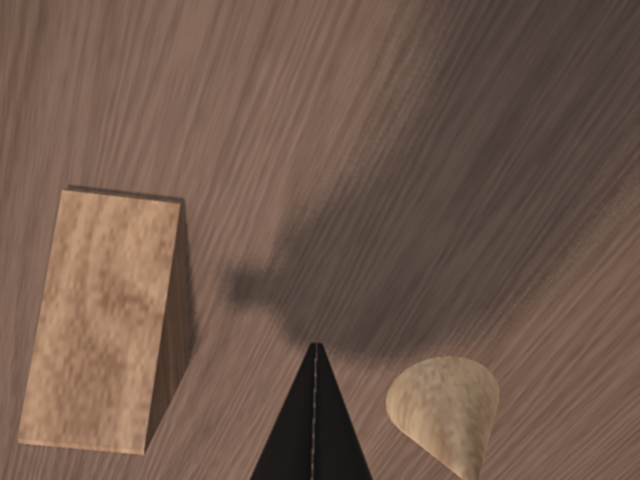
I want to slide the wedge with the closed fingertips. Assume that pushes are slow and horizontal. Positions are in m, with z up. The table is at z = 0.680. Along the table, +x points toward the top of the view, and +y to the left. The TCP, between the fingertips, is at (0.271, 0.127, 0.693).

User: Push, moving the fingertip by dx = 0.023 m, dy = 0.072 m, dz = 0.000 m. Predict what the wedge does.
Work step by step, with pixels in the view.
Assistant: The push goes from (316, 346) to (99, 287).
In the view, it goes mostly left.
The center of mass is at (118, 330).
The push's line passes above the center of mass.
Pushing left, above the center of mass, turns it counterclockwise.
Answer: It slides, and turns counterclockwise by about 35° (seen from above).

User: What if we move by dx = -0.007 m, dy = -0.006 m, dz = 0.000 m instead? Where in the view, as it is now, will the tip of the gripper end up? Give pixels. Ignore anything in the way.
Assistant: (334, 362)
